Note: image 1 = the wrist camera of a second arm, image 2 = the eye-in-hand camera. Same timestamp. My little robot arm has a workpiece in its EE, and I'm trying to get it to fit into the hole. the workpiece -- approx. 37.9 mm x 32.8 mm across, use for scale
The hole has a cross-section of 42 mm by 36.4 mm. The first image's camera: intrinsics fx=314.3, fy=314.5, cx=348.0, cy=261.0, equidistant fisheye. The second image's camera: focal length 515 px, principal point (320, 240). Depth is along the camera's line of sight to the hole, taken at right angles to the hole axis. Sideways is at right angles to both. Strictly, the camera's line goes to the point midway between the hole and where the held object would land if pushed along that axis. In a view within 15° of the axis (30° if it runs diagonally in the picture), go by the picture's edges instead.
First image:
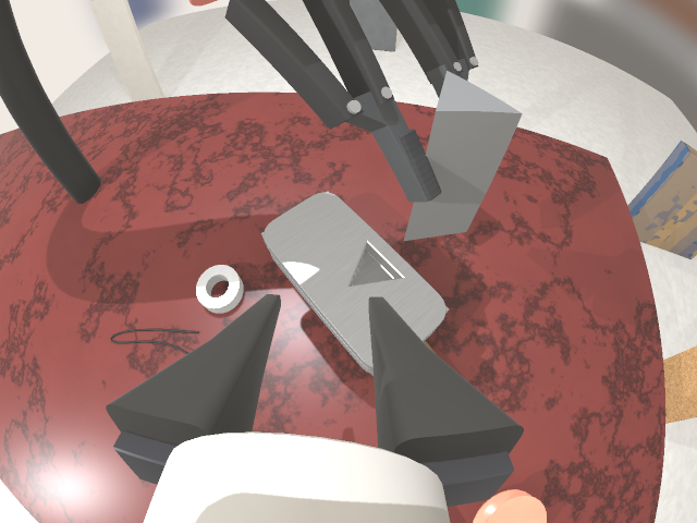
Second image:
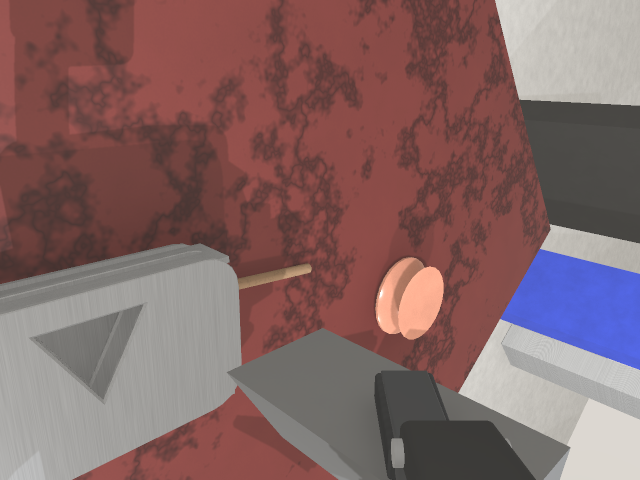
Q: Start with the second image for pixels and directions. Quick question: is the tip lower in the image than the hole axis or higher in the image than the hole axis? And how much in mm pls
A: Higher, 29.2 mm
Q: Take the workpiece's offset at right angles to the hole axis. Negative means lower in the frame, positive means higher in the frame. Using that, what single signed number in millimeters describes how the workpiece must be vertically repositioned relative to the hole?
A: -29.2 mm
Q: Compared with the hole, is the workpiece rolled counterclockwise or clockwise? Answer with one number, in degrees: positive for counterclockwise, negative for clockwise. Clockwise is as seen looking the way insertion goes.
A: 1
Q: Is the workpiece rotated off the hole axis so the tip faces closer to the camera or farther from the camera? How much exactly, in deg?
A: Farther, 1°
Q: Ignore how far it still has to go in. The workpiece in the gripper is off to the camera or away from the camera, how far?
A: Away from the camera, 6.2 mm.
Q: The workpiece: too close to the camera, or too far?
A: Too far
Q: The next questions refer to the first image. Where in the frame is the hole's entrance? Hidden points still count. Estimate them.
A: (373, 267)
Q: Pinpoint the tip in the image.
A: (429, 220)
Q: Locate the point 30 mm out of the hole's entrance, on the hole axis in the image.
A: (375, 247)
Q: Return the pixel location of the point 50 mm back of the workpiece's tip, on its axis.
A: (452, 153)
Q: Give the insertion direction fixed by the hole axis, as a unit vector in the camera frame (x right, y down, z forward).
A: [0.01, 0.48, 0.88]
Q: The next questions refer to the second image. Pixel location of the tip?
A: (279, 379)
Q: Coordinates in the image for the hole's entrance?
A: (97, 348)
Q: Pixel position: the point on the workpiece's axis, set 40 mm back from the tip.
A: (377, 441)
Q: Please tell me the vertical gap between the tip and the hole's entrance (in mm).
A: 80.2 mm
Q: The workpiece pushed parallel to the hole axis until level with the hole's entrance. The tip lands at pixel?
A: (158, 299)
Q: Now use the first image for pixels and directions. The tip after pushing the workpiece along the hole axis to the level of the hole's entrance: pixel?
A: (408, 281)
